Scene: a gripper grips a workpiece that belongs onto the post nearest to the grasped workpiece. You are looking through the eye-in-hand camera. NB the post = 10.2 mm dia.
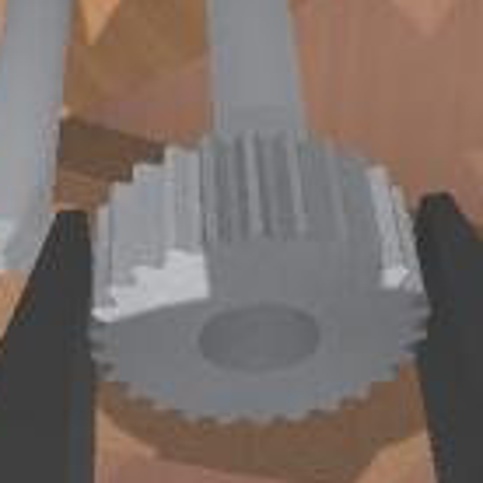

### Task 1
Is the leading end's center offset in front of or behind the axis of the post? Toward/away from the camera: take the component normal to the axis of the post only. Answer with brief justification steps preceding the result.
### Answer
Leading end at (251, 238), post at (261, 137)
Gap along the axis ≈ 16.9 mm
Pushed straight on, it lands at (241, 123)
Its miss has a component of 16.1 px toward the viewer
Scale that way ≈ 6.46 px/mm
Offset = 16.1 / 6.46 = 2.5 mm
Answer: In front
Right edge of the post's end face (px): (307, 132)
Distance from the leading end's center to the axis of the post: 3.2 mm
